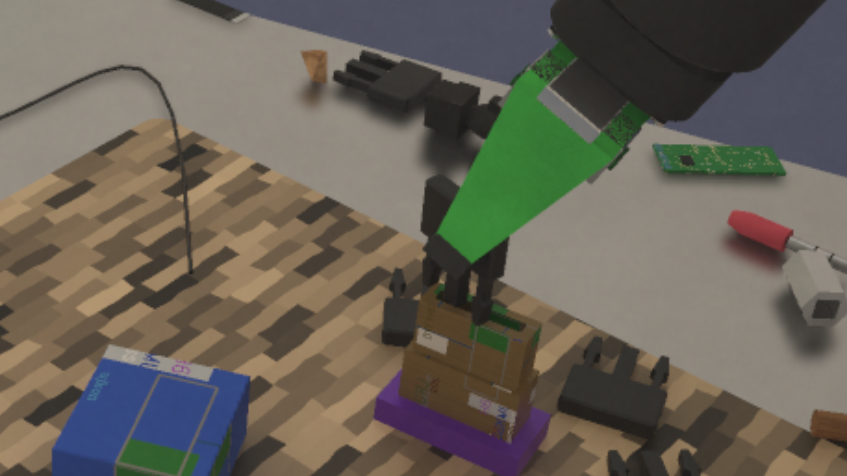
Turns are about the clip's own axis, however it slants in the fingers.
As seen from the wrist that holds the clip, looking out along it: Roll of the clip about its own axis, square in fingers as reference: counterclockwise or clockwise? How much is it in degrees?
23.2 degrees clockwise
